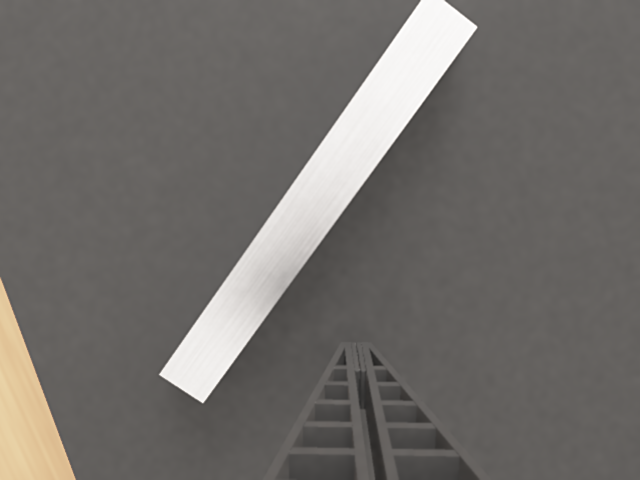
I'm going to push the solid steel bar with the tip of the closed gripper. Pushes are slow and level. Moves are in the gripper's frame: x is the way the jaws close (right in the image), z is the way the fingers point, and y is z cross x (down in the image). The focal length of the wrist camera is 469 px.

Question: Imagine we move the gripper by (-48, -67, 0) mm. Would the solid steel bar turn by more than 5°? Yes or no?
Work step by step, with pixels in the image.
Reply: The push goes from (355, 359) to (204, 153).
In the image, it goes mostly up.
The center of mass is at (307, 210).
The push's line passes left of the center of mass.
Pushing up, left of the center of mass, turns it clockwise.
Answer: Yes
